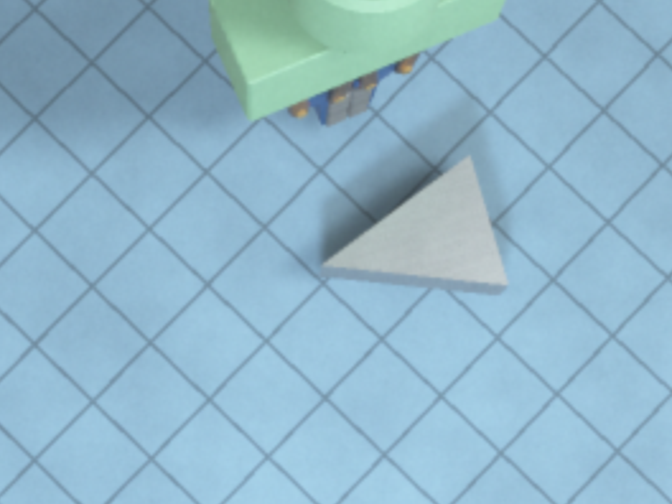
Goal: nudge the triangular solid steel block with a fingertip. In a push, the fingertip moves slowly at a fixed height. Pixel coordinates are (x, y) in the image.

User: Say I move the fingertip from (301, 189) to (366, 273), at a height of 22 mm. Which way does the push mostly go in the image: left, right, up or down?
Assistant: down

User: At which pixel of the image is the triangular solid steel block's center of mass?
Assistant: (430, 241)

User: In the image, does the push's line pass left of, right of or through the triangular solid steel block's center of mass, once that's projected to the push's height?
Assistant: Left of it

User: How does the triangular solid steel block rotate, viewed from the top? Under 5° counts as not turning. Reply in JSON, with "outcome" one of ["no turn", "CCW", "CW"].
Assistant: {"outcome": "CCW"}
